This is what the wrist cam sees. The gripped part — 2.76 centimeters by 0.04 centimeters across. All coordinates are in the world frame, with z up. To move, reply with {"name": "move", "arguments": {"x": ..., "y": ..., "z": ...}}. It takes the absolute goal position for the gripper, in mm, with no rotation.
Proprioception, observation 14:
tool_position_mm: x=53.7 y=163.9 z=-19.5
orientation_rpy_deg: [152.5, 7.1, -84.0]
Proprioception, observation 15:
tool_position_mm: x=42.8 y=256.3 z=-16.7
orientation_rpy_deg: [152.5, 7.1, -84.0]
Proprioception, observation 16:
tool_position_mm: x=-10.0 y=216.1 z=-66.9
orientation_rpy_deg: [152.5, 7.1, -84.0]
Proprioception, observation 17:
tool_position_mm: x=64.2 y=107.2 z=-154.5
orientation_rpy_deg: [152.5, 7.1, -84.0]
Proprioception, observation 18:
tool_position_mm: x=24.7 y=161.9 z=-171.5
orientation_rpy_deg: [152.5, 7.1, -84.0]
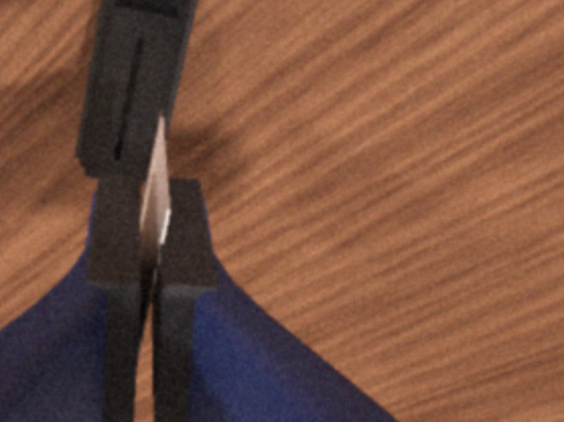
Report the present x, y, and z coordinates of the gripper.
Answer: x=24.7 y=161.9 z=-171.5

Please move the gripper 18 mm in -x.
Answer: {"name": "move", "arguments": {"x": 6.7, "y": 161.9, "z": -171.5}}

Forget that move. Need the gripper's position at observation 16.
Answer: x=-10.0 y=216.1 z=-66.9

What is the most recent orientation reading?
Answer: [152.5, 7.1, -84.0]
